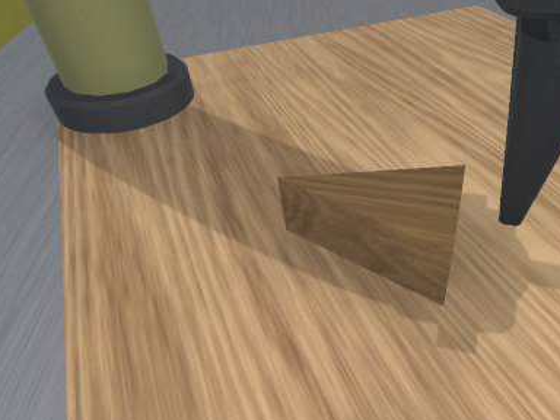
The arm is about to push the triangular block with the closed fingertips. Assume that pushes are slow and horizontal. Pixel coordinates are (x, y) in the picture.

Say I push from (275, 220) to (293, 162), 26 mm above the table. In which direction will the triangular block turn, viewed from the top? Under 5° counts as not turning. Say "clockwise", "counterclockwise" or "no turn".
clockwise
